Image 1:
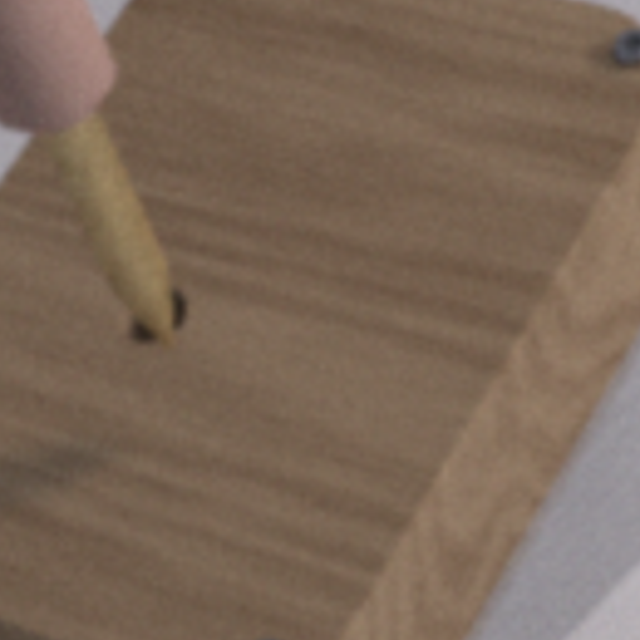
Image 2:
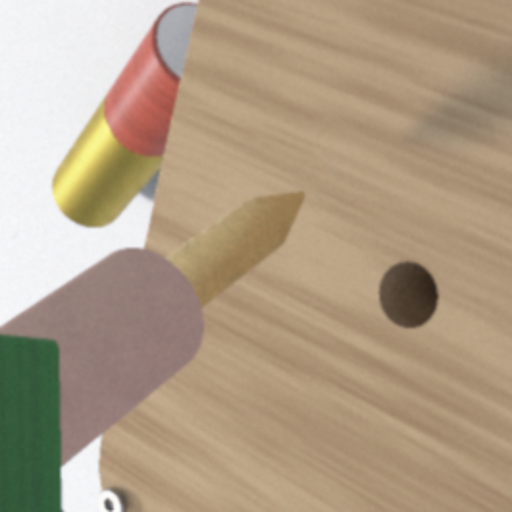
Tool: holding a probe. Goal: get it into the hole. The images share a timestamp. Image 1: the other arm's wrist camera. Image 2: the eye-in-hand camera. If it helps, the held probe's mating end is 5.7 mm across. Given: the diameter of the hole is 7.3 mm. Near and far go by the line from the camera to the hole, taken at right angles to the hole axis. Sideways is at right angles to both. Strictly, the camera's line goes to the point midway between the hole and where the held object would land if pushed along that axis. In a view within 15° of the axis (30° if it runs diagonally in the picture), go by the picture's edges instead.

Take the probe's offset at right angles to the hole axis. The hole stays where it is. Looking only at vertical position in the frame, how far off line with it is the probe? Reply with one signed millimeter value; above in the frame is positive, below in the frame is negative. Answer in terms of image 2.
+12.7 mm
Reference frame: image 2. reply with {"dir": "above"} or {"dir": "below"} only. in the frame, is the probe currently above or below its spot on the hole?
{"dir": "above"}
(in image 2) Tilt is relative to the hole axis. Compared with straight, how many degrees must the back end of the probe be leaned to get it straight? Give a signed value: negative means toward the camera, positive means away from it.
+4°
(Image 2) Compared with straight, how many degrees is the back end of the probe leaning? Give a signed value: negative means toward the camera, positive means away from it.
-4°
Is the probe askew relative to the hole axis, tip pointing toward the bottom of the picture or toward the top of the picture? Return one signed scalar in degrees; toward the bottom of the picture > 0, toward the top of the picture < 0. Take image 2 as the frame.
-15
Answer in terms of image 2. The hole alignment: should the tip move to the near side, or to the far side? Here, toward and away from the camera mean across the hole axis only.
Near side
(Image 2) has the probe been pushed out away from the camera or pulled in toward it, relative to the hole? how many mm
pushed out away from the camera, 4.3 mm
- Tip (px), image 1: [170, 347]
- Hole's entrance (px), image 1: [153, 314]
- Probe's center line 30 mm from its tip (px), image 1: [55, 93]
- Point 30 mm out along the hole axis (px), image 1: [60, 119]
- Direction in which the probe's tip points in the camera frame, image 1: [0.34, 0.77, 0.54]
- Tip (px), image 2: [301, 195]
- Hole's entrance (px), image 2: [408, 295]
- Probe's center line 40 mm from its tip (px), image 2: [81, 358]
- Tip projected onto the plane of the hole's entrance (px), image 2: [352, 186]
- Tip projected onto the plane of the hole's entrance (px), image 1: [198, 405]
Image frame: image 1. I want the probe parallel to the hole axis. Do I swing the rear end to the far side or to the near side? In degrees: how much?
Near side, 16 degrees
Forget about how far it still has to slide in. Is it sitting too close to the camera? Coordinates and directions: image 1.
Yes
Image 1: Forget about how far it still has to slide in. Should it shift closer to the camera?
No
